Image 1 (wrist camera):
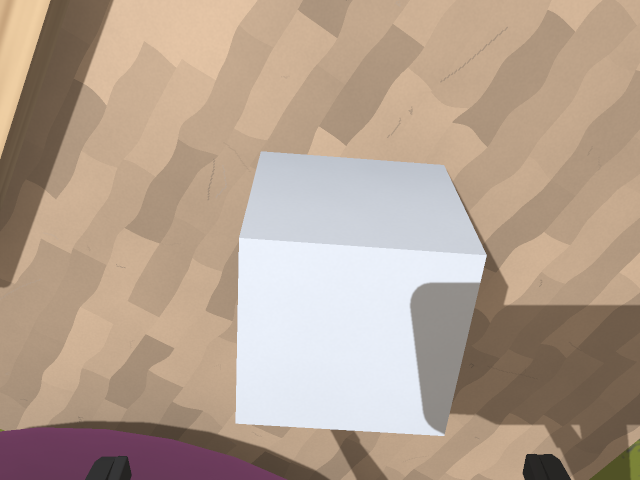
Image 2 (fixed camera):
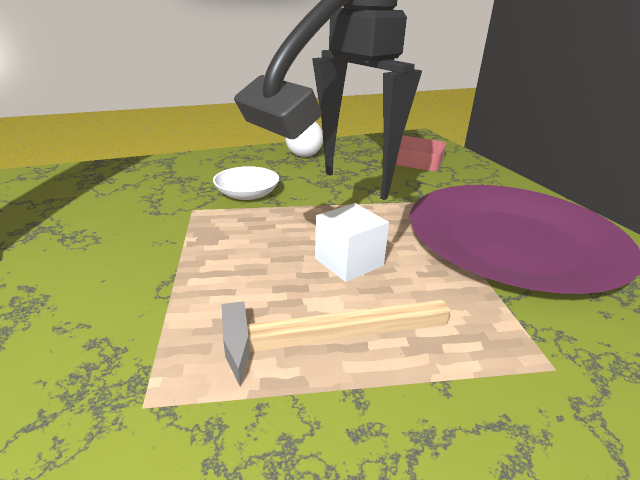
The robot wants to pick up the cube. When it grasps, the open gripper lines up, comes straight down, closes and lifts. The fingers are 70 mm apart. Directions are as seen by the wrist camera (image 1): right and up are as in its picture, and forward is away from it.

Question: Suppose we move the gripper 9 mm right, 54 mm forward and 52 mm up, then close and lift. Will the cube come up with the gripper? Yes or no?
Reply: Yes

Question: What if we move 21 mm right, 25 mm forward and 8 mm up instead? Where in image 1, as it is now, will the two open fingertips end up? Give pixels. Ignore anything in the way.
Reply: (261, 386) and (581, 385)
